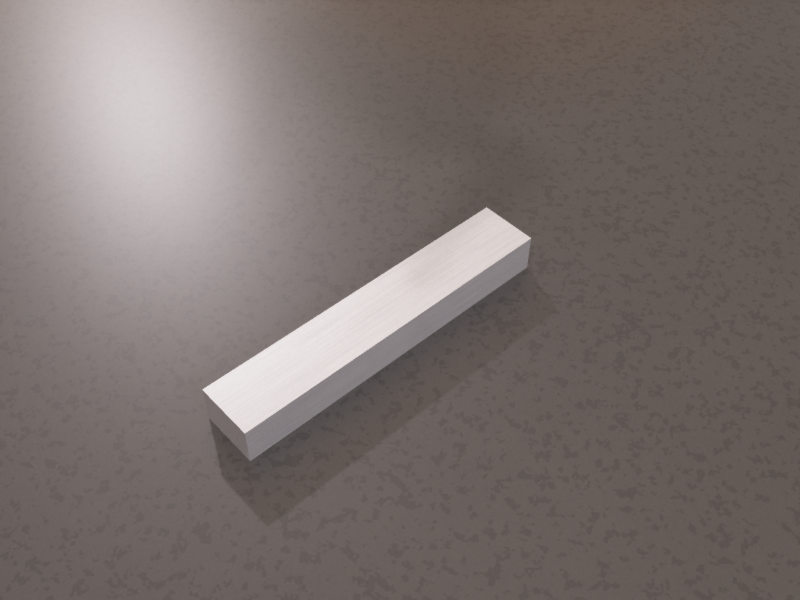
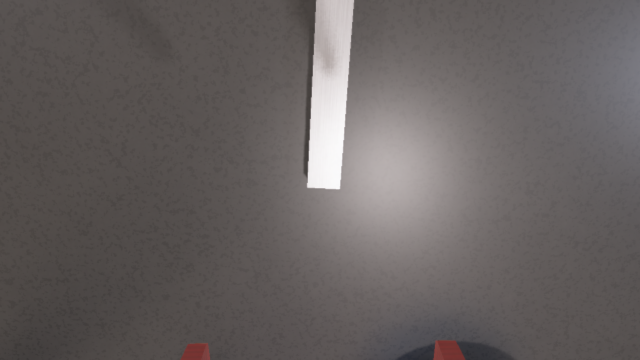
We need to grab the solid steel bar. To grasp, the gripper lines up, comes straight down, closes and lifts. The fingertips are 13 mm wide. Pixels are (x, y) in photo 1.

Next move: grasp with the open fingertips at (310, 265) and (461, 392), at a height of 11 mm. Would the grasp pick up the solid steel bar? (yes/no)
yes
